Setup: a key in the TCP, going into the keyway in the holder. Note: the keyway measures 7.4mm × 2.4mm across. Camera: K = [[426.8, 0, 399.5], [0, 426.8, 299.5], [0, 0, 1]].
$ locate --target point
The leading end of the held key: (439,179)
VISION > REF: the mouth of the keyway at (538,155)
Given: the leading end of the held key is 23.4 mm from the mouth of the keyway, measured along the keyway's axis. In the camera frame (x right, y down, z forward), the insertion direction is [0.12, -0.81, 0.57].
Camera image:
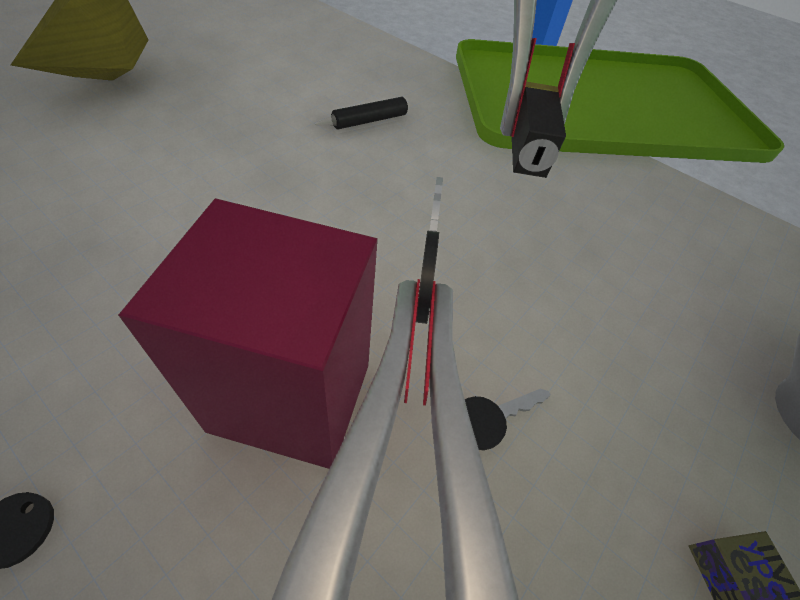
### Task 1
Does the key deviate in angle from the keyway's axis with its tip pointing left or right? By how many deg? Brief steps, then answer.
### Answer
Tip at (439,179)
30 mm back along its center line: (430,253)
If it were straight, that would be at (431,253)
The difference has a component of 1.5 px left
At about 3.74 px/mm, that's 1.5 / 3.74 = 0.4 mm
Its back end leans asin(0.4 / 30) = 1° that way, so its tip points right
So: Right, 1 degree
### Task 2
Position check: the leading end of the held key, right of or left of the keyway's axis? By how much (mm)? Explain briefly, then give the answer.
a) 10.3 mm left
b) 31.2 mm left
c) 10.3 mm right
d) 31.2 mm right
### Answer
Tip at (439,179), keyway at (538,155)
Gap along the axis ≈ 23.4 mm
Pushed straight in, it lands at (444,134)
Its miss has a component of 94.3 px left
Scale that way ≈ 3.02 px/mm
Offset = 94.3 / 3.02 = 31.2 mm
So: b
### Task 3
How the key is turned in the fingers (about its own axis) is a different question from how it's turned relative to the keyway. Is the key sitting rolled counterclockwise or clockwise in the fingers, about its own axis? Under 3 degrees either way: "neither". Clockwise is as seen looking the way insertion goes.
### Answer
neither
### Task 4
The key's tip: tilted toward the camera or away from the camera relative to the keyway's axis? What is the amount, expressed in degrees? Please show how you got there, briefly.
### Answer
Tip at (439,179)
30 mm back along its center line: (430,253)
If it were straight, that would be at (431,253)
The difference has a component of 0.5 px away from the camera
At about 2.57 px/mm, that's 0.5 / 2.57 = 0.2 mm
Its back end leans asin(0.2 / 30) = 0° that way
So: 0 degrees
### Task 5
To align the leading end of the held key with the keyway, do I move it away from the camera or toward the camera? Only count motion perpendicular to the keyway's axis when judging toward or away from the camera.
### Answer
Away
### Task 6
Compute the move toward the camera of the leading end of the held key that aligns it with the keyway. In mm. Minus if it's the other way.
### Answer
-10.8
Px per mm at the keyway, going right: 3.1
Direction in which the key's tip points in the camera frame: [0.14, -0.81, 0.57]
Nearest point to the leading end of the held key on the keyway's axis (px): (543,202)
